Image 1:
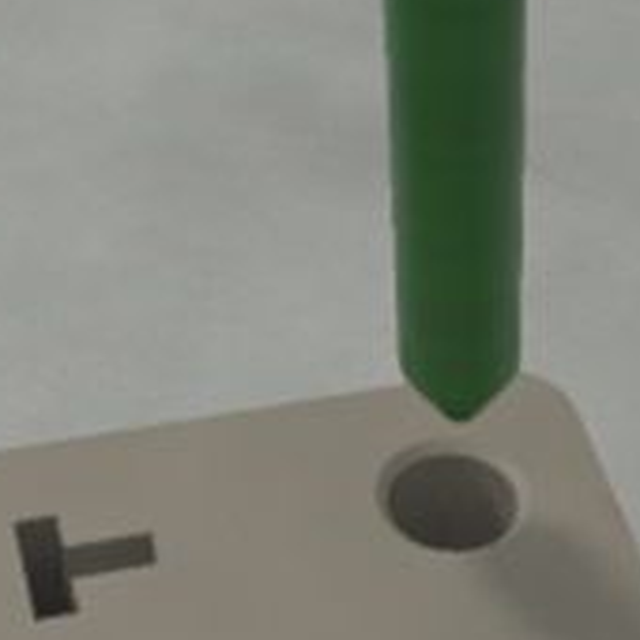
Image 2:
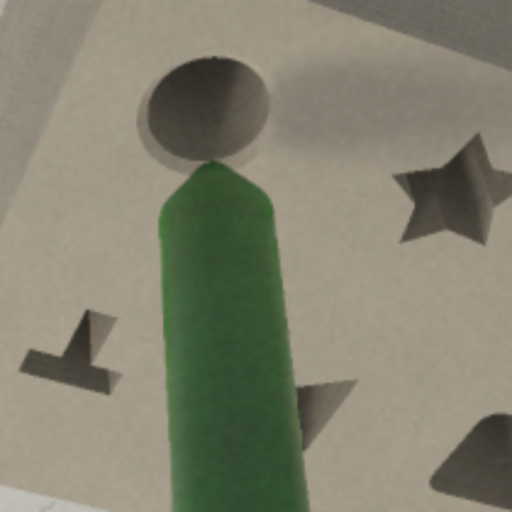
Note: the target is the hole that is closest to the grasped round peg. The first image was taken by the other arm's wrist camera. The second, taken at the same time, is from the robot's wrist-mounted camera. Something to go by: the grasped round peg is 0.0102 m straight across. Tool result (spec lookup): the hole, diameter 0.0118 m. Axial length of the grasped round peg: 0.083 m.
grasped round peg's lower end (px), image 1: (460, 409)
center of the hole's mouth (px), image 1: (453, 494)
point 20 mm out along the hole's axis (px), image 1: (467, 329)
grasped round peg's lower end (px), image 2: (212, 175)
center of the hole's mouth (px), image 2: (209, 116)
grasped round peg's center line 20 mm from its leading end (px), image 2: (225, 333)
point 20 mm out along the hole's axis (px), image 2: (229, 249)
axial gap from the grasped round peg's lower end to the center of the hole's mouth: 10 mm
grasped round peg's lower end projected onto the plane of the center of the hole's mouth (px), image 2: (202, 112)
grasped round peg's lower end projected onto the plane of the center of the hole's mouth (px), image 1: (453, 487)
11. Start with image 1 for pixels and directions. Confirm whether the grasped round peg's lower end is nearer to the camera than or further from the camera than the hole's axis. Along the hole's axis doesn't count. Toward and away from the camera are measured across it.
further
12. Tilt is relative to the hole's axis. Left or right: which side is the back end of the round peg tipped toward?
Left
